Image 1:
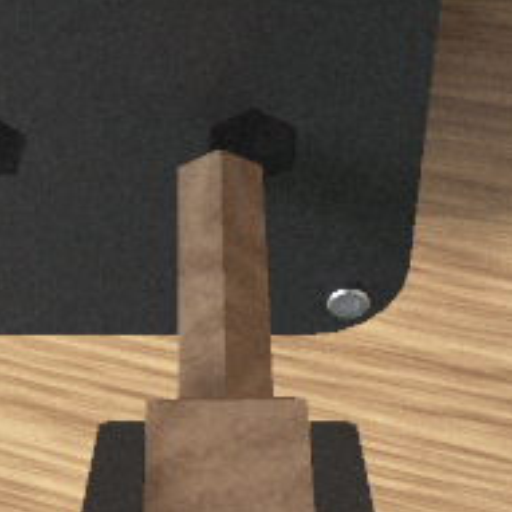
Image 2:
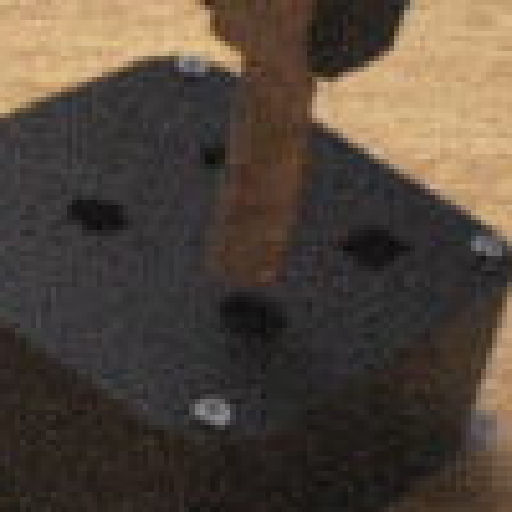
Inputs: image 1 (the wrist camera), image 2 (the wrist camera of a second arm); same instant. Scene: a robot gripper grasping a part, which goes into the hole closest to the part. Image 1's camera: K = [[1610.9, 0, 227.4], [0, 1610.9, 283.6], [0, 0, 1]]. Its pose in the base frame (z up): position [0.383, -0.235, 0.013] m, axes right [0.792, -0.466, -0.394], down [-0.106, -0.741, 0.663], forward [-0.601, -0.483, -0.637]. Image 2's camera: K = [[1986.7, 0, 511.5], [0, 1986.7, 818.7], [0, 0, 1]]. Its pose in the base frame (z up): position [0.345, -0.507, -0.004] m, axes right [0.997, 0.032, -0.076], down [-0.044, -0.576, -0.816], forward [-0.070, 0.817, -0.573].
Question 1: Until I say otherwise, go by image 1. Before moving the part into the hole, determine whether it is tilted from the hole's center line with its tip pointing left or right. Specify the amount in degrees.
left, 1°
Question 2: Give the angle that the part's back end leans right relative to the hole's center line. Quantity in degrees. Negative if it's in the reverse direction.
1
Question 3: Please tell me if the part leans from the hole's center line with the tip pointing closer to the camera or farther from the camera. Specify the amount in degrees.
closer, 1°
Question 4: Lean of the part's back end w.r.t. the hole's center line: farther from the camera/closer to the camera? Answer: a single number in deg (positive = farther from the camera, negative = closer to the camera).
1
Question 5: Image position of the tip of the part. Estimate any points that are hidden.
(220, 184)
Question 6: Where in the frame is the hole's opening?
(253, 147)
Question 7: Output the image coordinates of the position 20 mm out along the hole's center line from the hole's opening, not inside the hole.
(255, 320)
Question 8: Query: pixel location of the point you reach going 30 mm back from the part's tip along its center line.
(227, 479)
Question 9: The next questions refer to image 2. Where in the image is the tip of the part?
(241, 267)
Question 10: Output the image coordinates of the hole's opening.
(253, 315)
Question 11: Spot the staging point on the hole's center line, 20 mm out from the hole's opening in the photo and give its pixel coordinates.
(285, 157)
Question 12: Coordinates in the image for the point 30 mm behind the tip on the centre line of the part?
(290, 18)
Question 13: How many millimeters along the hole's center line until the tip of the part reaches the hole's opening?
4.7 mm
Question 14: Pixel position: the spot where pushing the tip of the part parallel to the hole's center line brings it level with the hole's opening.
(234, 303)
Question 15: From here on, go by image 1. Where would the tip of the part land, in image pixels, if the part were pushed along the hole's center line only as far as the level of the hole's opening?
(220, 147)
